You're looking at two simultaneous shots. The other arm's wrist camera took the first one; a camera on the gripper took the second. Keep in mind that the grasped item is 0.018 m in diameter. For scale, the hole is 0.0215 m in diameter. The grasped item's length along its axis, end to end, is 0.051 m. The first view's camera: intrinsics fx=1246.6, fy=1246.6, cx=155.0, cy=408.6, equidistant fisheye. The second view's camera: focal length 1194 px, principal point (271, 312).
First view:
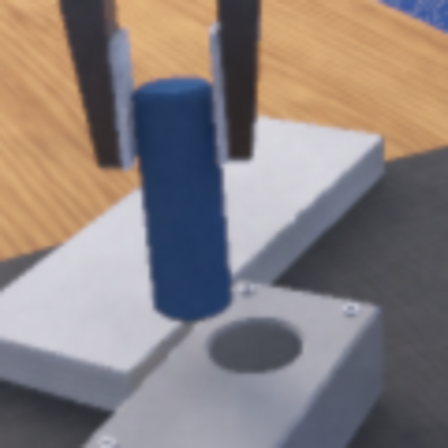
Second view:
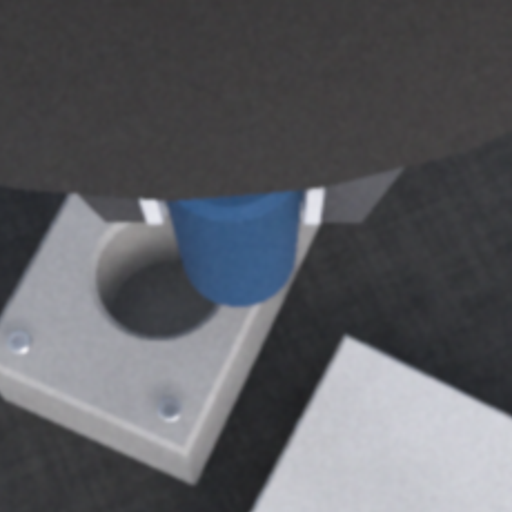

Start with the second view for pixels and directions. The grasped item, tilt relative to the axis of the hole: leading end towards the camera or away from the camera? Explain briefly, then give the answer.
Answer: Leading end at (239, 253)
20 mm back along its center line: (236, 218)
If it were straight, that would be at (236, 200)
The difference has a component of 16.9 px towards the camera
At about 6.49 px/mm, that's 16.9 / 6.49 = 2.6 mm
Its top leans asin(2.6 / 20) = 7° that way, so its leading end points away from the camera
=> Away
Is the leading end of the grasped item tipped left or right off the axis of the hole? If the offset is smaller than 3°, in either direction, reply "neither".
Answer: neither
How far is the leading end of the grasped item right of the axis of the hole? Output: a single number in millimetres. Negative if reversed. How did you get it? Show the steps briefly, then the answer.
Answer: Leading end at (239, 253), hole at (159, 272)
Gap along the axis ≈ 9.9 mm
Pushed straight in, it lands at (240, 276)
Its miss has a component of 79.2 px right
Scale that way ≈ 6.05 px/mm
Offset = 79.2 / 6.05 = 13.1 mm
=> 13.1
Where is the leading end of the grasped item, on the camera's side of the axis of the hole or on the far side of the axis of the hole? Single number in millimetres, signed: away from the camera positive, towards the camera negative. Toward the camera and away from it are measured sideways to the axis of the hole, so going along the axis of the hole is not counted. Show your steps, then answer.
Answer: The second view: leading end at (239, 253), hole at (159, 272)
The first view: leading end at (193, 308), hole at (255, 344)
Let g be the gap along the axis, d the offset away from the second view's camera, and s the offset to the right in the second view
s ≈ 13.1 mm
In the second view it looks 0.3 mm out along the axis: 0.37 g + 0.93 d - 0.08 s = 0.3
In the first view it looks 9.1 mm out along the axis: 0.84 g - 0.54 d - 0.04 s = 9.1
Solving: g = 9.9 mm, d = -2.5 mm
=> -2.5
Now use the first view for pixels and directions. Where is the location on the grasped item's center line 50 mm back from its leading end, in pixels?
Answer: (173, 89)
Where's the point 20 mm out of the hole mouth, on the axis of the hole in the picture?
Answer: (249, 267)
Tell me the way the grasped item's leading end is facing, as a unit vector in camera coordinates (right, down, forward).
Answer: [0.09, 0.88, 0.46]
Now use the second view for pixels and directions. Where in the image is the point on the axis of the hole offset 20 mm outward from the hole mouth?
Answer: (149, 224)
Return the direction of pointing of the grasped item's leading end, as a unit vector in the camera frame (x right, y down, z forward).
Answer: [-0.01, 0.20, 0.98]
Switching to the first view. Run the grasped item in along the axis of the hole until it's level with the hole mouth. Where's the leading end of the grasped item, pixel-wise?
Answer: (197, 345)
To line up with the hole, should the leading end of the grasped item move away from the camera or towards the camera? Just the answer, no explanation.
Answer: Towards
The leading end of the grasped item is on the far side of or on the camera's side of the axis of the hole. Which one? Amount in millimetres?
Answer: Far side, 1.8 mm
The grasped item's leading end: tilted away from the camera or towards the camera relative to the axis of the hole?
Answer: Towards
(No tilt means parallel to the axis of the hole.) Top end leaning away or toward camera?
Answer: away
